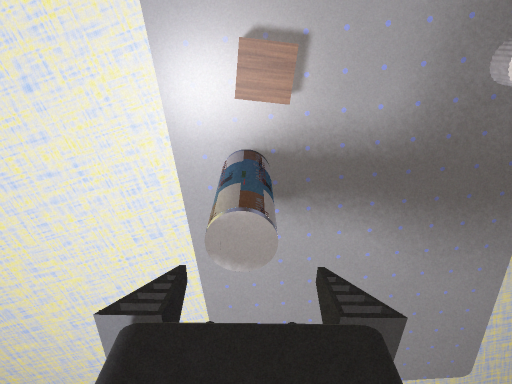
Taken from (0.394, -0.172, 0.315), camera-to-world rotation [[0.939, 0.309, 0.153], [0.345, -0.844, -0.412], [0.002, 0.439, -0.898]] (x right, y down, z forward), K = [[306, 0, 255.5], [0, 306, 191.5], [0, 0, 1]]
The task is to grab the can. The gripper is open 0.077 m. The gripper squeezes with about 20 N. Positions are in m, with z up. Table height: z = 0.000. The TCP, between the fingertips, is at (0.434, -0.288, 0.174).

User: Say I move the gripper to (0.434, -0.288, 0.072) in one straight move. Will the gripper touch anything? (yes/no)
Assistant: yes

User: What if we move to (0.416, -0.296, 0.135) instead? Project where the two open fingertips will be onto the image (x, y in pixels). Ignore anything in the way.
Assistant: (170, 236) and (279, 238)
